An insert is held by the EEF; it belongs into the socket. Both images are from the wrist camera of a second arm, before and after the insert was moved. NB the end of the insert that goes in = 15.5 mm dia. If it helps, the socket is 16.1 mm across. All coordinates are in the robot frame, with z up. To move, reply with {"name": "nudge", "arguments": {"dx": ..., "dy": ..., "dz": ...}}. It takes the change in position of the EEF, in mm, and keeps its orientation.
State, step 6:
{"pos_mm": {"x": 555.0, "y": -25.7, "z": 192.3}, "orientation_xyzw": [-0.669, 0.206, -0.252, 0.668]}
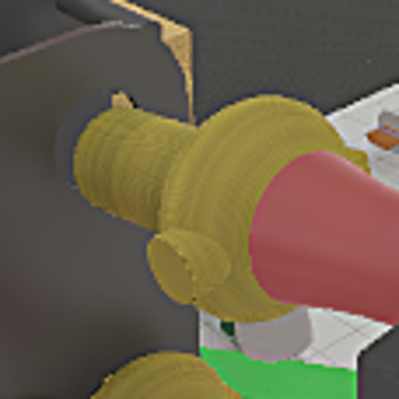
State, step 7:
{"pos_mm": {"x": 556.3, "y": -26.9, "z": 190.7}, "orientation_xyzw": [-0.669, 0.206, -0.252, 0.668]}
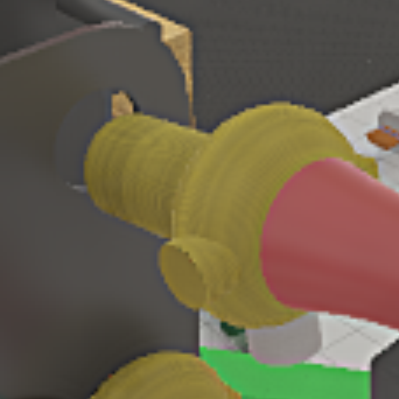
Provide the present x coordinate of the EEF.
556.3 mm
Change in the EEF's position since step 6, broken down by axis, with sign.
{"x": 1.3, "y": -1.2, "z": -1.6}
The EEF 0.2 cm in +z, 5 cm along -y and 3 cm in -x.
{"name": "nudge", "arguments": {"dx": -30.0, "dy": -50.0, "dz": 2.0}}
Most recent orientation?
[-0.669, 0.206, -0.252, 0.668]
